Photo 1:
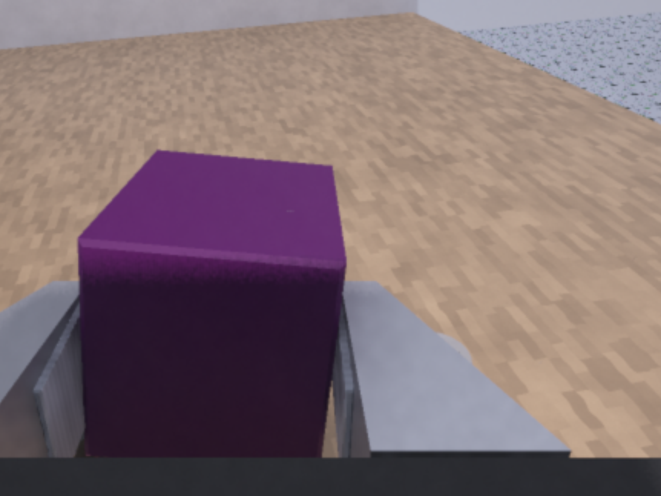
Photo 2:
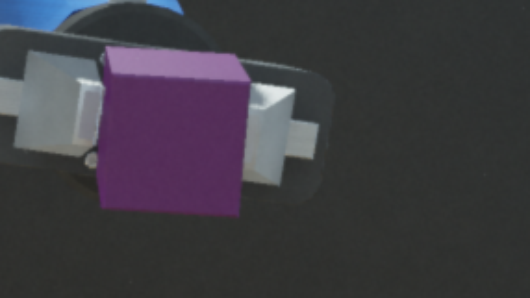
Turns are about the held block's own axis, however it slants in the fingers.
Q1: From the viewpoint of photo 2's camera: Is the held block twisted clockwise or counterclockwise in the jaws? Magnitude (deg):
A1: counterclockwise, 5°
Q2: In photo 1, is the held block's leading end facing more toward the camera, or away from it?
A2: away
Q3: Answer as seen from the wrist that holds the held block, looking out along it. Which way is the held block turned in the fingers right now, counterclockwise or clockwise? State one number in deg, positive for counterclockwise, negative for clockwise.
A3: -5
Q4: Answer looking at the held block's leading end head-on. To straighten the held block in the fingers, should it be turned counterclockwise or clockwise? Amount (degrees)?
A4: clockwise, 5°
